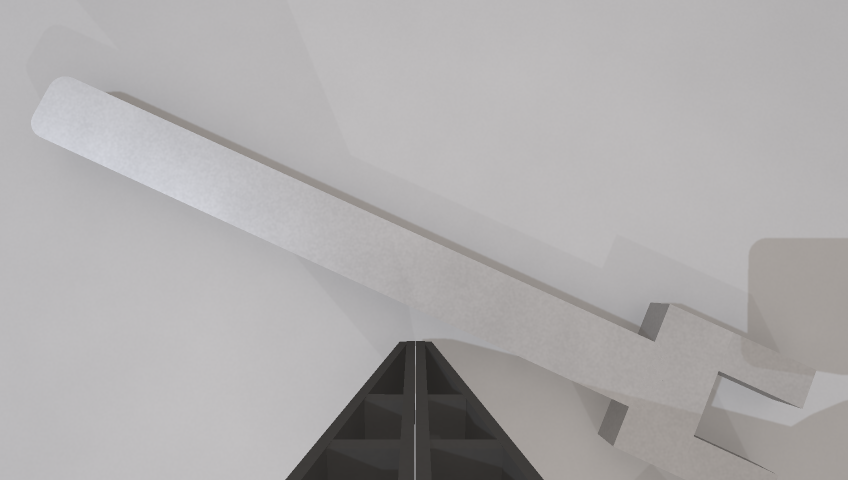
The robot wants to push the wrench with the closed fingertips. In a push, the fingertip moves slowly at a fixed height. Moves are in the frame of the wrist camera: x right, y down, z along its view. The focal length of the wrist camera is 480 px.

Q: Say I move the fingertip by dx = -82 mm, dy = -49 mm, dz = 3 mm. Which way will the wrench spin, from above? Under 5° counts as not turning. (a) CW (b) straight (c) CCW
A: b
